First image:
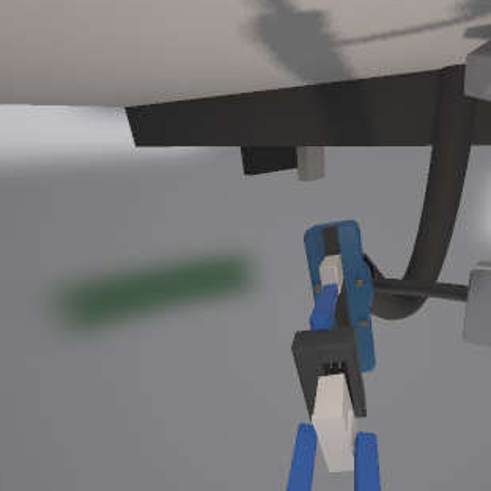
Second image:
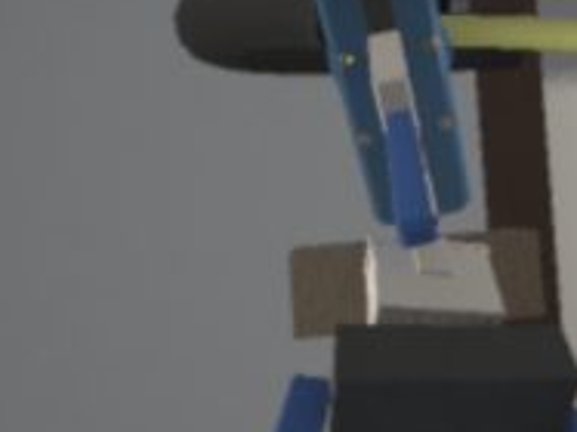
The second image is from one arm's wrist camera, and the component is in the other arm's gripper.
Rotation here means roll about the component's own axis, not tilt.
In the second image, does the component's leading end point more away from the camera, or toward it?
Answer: toward

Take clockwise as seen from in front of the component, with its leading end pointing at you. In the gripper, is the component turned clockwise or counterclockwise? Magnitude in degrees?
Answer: 20° clockwise

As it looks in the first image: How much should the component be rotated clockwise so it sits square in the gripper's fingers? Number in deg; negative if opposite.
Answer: 20

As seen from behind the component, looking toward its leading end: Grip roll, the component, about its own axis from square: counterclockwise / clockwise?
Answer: counterclockwise
